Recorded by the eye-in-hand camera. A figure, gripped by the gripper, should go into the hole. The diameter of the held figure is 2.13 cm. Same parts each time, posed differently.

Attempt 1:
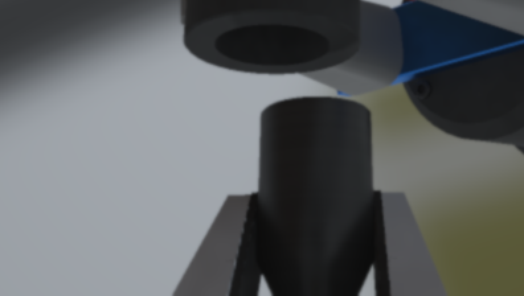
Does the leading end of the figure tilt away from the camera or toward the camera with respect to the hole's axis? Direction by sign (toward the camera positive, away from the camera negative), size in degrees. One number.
-1.1

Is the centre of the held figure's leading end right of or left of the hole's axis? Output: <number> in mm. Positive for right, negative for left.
8.4

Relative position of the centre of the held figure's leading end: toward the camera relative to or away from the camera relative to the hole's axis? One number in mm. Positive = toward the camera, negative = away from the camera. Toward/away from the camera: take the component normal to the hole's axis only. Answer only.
-7.8
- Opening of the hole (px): (272, 46)
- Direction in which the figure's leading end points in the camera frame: [-0.02, -0.89, 0.45]

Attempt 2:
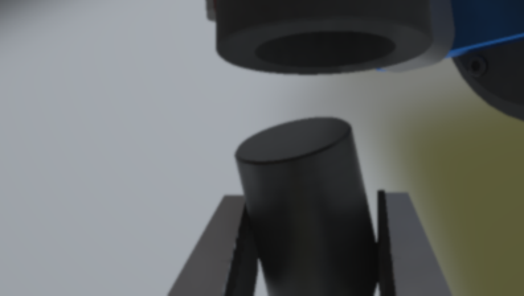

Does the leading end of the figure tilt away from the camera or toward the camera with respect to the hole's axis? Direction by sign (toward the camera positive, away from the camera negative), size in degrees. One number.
27.2

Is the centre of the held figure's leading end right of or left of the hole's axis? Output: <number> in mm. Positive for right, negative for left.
-5.9

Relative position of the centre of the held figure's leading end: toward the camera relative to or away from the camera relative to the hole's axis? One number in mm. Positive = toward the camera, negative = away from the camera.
-23.9
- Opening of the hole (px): (325, 50)
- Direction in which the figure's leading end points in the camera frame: [-0.20, -0.97, -0.14]

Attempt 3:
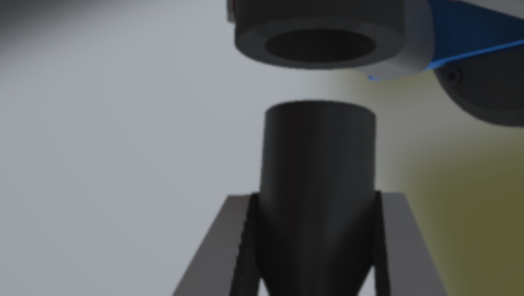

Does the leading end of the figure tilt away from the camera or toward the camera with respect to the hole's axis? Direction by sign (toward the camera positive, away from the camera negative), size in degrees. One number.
-0.5

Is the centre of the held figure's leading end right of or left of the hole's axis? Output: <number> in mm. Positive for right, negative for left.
0.0

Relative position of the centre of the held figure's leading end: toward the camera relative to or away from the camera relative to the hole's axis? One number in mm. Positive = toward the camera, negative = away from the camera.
-2.0
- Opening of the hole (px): (320, 46)
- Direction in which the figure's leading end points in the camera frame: [0.03, -0.92, 0.39]

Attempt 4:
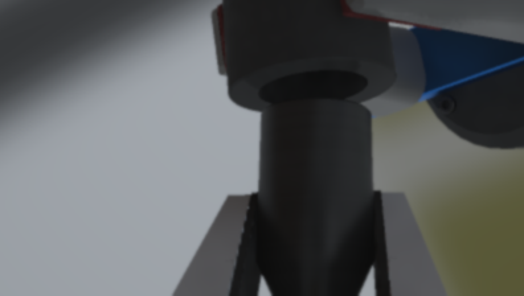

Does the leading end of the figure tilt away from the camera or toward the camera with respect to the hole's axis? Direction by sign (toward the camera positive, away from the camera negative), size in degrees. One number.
-0.1

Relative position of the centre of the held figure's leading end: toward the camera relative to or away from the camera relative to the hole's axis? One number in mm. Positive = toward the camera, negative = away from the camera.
2.2
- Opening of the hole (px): (313, 89)
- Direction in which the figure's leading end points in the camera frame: [-0.02, -0.90, 0.43]

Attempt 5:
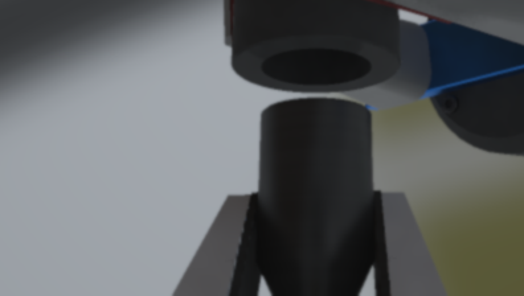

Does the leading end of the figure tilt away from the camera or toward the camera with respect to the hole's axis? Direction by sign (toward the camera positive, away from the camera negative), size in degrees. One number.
0.0

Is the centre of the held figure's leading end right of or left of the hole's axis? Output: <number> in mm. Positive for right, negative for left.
0.0

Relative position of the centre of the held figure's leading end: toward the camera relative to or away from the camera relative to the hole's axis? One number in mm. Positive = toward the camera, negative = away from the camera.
0.0
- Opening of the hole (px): (316, 67)
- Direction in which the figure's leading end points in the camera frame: [-0.02, -0.90, 0.43]

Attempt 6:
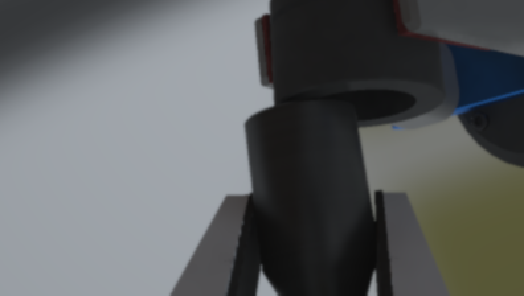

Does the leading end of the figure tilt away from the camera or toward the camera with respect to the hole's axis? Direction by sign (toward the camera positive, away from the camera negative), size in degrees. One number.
1.0

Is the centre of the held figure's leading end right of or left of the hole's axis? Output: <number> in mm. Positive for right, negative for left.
-11.8

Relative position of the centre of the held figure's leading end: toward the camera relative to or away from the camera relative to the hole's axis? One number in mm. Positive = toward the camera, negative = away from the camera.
1.3
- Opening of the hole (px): (360, 106)
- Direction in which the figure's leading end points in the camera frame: [-0.17, -0.90, 0.40]

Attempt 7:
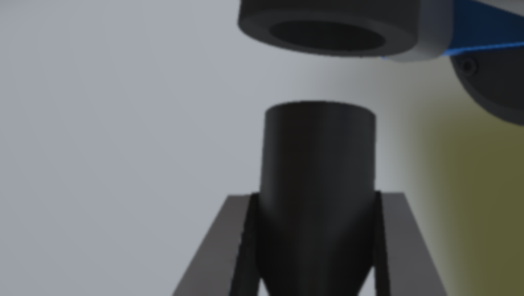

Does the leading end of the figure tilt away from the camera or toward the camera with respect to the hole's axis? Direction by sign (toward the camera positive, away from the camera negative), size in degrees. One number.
-4.3

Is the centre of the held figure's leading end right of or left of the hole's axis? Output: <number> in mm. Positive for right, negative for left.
0.3

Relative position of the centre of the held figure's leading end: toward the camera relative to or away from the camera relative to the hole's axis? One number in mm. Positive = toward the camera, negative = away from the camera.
-9.5
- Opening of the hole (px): (327, 36)
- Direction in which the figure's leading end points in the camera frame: [0.03, -0.92, 0.38]

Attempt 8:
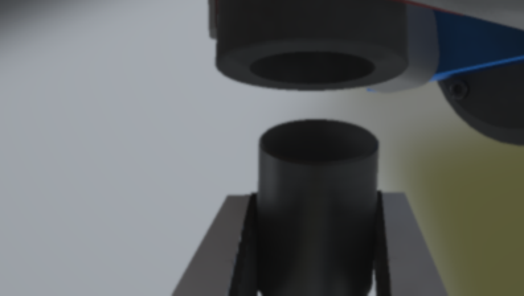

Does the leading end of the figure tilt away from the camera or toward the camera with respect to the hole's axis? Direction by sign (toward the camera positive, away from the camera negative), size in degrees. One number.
31.8

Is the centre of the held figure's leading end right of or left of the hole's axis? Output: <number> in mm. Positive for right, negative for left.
1.2

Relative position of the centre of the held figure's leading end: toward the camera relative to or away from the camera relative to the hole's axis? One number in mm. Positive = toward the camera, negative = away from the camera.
-6.9
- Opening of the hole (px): (312, 68)
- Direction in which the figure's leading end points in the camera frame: [0.04, -0.98, -0.18]
